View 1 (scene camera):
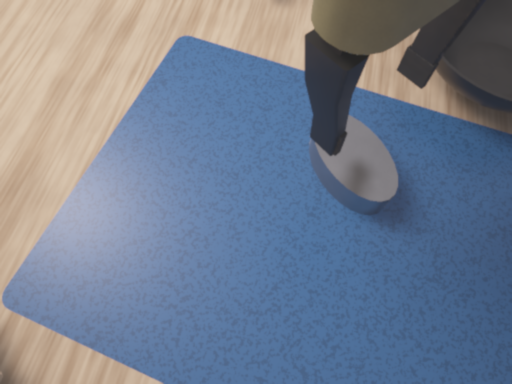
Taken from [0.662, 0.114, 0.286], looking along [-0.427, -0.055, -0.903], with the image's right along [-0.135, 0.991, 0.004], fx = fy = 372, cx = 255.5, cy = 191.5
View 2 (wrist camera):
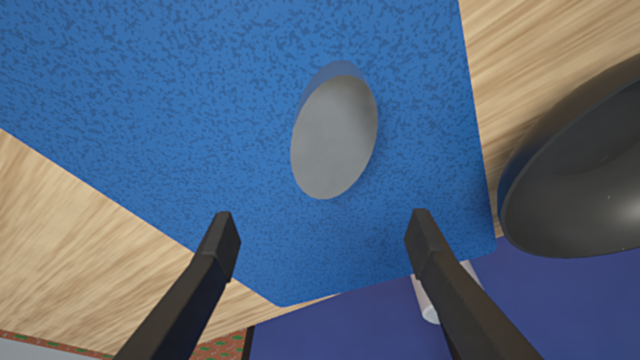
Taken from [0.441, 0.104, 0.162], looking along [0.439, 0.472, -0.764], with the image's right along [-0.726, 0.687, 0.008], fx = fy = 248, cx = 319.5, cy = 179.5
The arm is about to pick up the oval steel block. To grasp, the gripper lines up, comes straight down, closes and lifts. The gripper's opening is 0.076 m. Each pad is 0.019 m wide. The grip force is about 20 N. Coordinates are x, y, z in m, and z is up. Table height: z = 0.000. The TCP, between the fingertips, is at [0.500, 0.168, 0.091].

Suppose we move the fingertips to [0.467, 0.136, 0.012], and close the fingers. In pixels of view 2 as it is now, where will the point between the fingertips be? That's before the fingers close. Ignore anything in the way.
[324, 65]

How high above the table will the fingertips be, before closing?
0.012 m

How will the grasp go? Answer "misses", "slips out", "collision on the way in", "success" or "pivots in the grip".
slips out

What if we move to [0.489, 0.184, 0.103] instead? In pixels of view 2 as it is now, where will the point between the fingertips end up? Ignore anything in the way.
[369, 255]

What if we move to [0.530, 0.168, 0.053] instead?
[285, 199]
